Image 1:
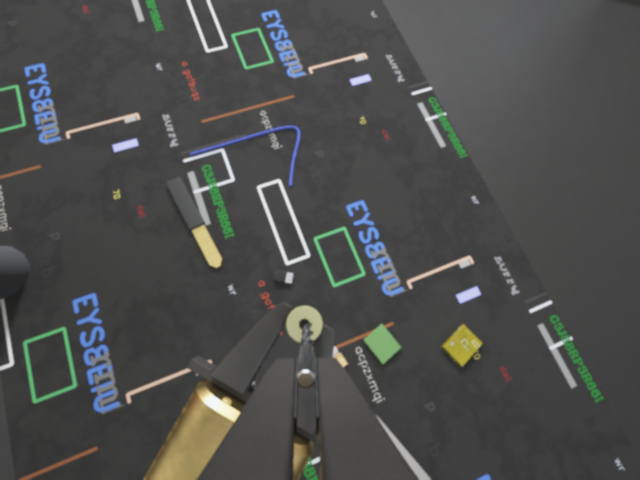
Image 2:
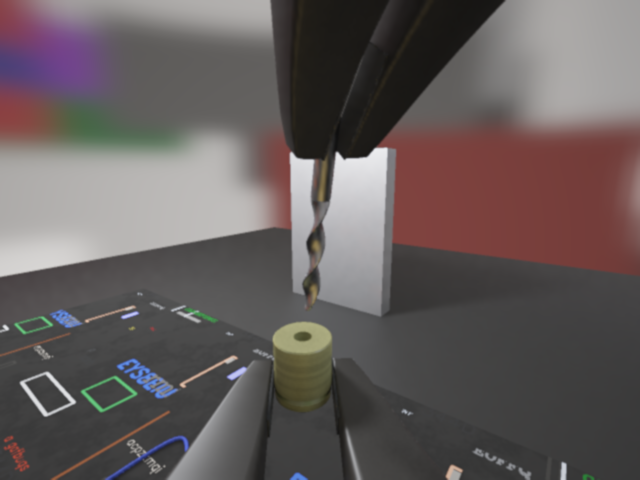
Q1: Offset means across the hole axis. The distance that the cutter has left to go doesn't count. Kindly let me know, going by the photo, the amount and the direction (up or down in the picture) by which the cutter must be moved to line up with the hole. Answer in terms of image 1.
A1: Up, 1.3 mm
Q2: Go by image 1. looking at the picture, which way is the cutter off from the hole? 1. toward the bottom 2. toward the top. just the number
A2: 1
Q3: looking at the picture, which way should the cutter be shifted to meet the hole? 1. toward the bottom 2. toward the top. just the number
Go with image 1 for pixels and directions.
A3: 2
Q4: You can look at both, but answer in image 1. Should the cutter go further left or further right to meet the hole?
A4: left
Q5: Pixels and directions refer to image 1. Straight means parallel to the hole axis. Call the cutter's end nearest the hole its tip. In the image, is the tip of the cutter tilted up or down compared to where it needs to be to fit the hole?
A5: up
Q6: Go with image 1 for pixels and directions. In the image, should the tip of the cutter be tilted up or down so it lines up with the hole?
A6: down
